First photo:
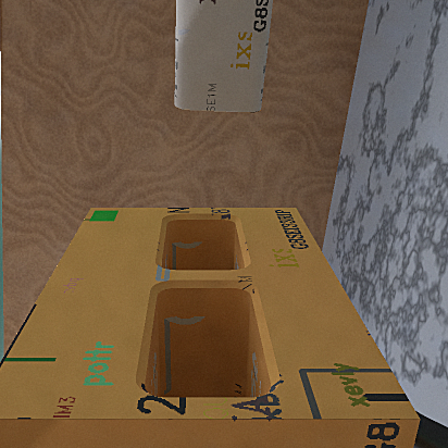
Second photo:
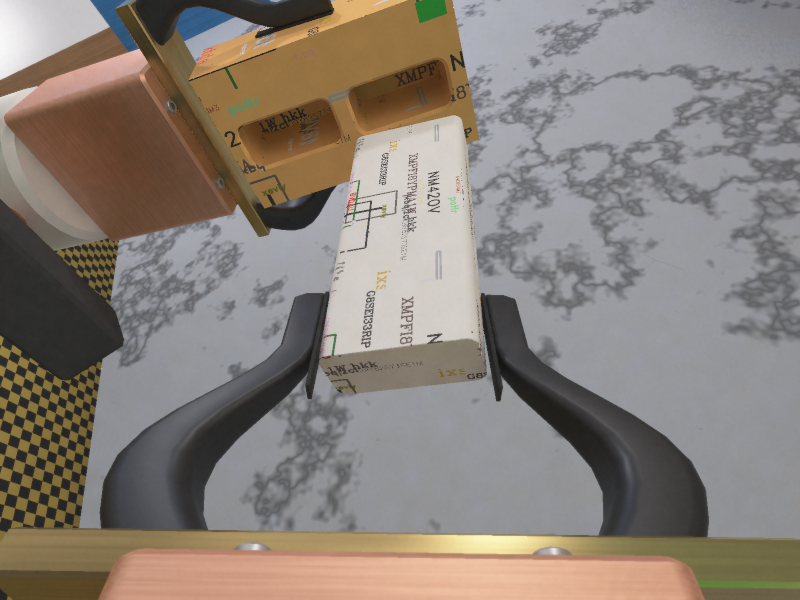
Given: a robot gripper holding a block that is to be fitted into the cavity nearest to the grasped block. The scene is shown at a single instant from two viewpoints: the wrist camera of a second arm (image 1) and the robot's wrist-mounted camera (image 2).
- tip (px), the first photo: [216, 86]
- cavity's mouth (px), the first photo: [202, 238]
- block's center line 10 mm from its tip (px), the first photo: [220, 29]
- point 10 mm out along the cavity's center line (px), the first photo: [202, 193]
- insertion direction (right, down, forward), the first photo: [0.00, 0.88, 0.47]
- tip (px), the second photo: [412, 147]
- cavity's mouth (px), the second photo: [400, 98]
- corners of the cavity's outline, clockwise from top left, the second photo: [345, 91], [443, 58], [453, 104], [361, 135]
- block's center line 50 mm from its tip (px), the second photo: [407, 259]
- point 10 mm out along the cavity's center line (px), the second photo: [403, 110]
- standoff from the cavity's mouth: 31 mm
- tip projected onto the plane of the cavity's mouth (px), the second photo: [401, 105]
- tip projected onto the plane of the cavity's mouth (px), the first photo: [213, 238]
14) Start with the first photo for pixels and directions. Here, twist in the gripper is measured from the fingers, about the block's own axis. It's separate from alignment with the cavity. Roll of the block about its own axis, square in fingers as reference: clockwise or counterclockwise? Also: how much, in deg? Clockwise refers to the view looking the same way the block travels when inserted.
counterclockwise, 15°
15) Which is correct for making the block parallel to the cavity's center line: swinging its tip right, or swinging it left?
right
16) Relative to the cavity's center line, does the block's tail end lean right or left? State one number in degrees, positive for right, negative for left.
2
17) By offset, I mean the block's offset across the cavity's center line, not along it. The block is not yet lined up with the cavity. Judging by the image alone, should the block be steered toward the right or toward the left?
Toward the left
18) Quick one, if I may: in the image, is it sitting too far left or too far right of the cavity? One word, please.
right
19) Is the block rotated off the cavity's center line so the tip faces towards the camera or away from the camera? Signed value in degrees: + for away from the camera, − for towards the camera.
9
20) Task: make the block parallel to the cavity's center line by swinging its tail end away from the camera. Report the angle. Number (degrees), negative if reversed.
9
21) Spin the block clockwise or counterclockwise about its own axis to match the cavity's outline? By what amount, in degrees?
counterclockwise, 1°
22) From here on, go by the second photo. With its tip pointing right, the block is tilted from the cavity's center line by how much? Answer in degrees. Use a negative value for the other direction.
9
